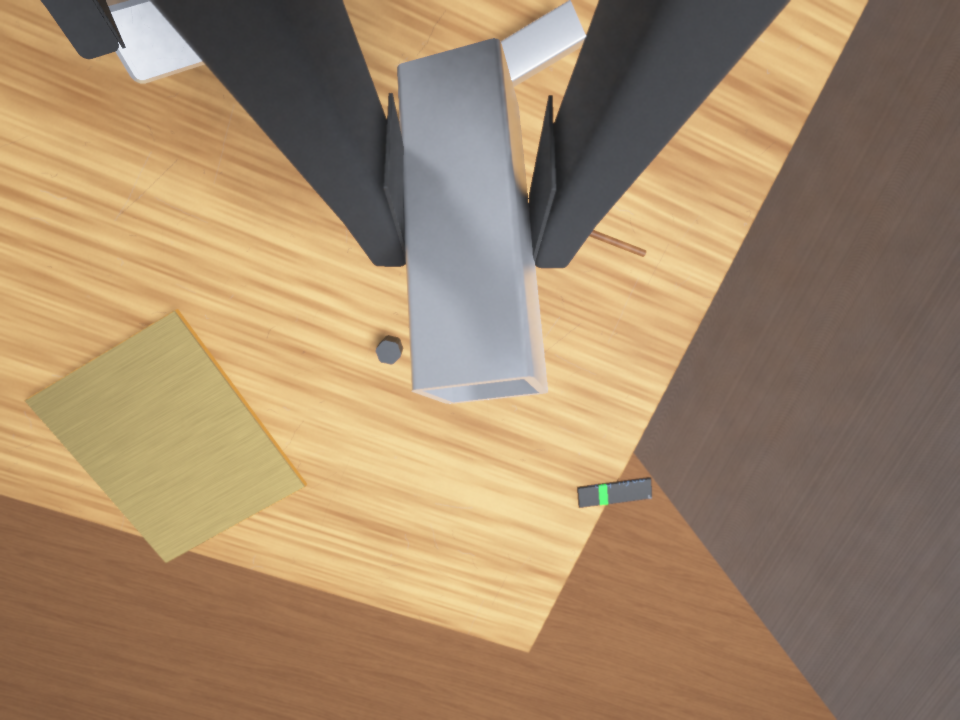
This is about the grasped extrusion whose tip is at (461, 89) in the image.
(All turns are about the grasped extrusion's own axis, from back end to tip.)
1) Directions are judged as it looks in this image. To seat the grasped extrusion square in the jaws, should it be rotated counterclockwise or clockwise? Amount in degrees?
clockwise, 15 degrees
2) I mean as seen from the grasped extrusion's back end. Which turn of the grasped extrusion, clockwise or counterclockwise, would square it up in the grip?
clockwise
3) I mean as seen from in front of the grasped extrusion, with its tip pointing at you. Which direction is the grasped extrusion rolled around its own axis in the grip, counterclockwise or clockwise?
clockwise
